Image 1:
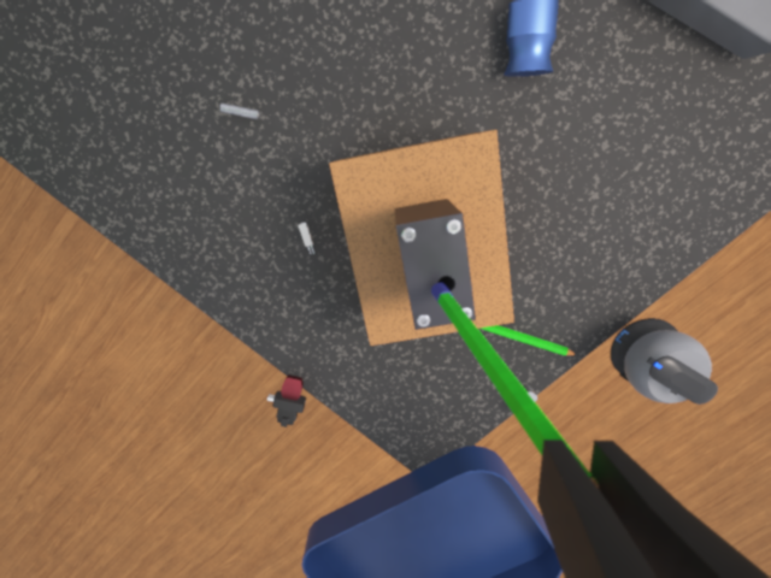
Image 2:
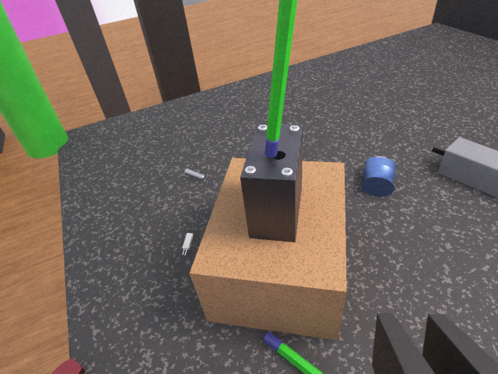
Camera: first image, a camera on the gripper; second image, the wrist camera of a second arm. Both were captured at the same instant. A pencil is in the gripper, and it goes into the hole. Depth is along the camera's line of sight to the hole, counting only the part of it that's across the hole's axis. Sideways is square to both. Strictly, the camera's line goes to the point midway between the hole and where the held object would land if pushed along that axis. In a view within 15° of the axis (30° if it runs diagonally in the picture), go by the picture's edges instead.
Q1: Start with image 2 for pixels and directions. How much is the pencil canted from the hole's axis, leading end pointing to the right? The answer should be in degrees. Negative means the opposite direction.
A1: -8
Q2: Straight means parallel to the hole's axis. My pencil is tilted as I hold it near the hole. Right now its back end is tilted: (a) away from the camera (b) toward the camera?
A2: b
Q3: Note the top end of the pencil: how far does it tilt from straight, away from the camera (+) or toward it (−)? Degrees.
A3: -5°
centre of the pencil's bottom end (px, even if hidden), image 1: (438, 289)
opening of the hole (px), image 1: (446, 284)
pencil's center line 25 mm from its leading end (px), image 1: (452, 308)
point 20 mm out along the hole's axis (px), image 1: (451, 297)
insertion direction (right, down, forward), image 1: [0.01, -0.34, 0.94]
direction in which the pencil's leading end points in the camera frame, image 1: [-0.14, -0.36, 0.92]
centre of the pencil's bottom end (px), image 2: (270, 154)
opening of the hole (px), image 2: (278, 155)
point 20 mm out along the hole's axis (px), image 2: (277, 128)
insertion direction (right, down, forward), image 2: [0.09, 0.74, 0.67]
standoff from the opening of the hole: 1 mm
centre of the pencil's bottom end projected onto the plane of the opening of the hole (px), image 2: (270, 156)
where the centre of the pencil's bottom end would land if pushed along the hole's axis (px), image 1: (437, 288)
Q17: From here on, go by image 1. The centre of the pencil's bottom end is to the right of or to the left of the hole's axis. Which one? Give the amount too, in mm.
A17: 5 mm left
